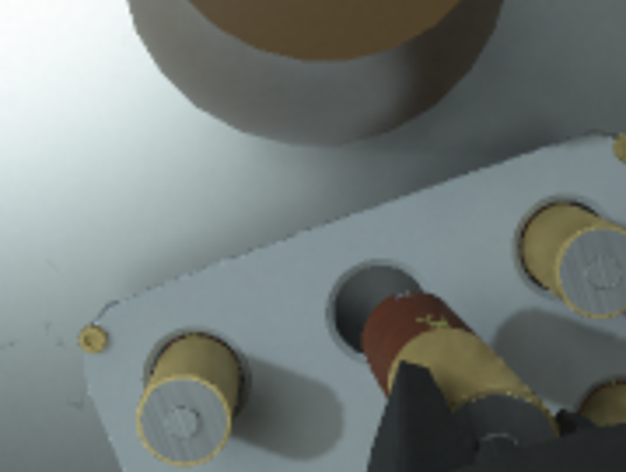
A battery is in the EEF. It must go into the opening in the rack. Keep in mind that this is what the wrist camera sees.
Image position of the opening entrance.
(381, 313)

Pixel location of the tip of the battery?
(411, 339)

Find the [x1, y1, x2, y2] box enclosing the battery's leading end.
[361, 290, 460, 388]

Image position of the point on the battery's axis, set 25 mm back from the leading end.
(438, 375)

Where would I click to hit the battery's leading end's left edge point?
(361, 341)

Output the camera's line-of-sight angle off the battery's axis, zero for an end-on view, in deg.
17 degrees

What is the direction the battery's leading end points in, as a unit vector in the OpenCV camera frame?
[-0.12, -0.29, 0.95]

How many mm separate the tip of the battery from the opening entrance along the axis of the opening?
Unclear when looking along the axis: roughly 21 to 48 mm. A look from the side would settle it.

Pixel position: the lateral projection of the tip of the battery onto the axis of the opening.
(395, 354)

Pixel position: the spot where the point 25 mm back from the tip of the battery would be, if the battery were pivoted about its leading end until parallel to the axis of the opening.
(425, 372)

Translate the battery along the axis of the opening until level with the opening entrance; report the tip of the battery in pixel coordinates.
(394, 300)

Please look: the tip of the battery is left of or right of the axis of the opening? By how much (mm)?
right, 2.9 mm

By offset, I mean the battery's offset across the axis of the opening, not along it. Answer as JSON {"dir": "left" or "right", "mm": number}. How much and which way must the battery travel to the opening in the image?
{"dir": "left", "mm": 2.9}

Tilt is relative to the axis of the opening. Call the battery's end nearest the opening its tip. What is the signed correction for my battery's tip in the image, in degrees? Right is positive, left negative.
5°

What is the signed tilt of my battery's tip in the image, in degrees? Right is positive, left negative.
-5°

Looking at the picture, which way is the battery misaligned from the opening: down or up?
Up

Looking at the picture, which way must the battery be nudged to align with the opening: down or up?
Down

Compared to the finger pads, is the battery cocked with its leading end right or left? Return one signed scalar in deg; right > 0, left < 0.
-7

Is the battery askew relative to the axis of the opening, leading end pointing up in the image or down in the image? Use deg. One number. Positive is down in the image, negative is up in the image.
-1
